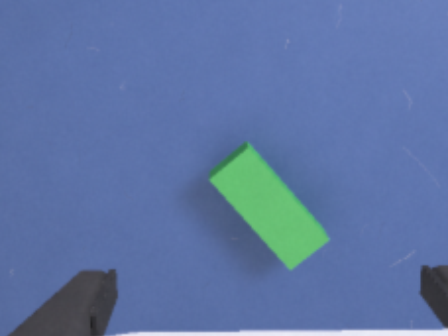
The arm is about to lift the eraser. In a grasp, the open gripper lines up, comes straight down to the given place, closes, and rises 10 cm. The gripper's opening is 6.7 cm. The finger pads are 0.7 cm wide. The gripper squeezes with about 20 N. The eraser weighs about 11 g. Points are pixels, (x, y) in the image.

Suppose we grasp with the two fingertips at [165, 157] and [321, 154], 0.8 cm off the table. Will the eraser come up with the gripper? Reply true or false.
false
